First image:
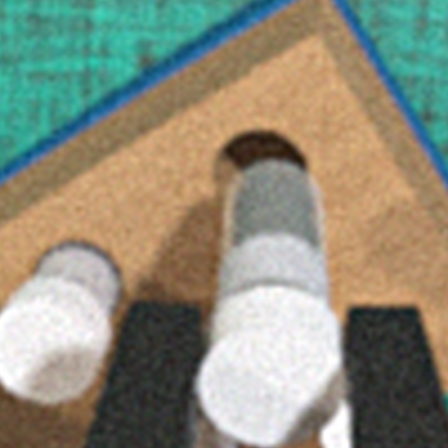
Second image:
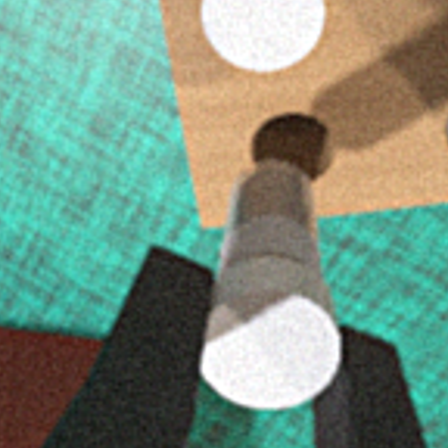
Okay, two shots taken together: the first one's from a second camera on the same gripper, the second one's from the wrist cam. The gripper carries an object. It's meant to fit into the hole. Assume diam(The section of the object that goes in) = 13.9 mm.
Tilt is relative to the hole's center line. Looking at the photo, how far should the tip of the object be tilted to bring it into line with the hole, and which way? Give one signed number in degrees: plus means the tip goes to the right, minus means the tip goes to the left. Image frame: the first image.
5°
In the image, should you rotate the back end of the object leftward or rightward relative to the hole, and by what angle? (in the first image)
Leftward, 5°
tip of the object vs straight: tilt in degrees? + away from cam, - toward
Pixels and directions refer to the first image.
-7°
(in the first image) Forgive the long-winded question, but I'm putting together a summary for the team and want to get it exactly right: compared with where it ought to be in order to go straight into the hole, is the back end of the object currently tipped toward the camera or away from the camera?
Away
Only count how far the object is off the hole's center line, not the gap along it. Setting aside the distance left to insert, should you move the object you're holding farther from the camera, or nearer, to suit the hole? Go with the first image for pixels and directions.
Farther
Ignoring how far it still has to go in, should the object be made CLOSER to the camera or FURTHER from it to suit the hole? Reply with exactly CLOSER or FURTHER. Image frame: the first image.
FURTHER
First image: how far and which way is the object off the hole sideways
2.8 mm right
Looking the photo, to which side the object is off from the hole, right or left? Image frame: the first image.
Right
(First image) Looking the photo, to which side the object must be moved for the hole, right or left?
Left
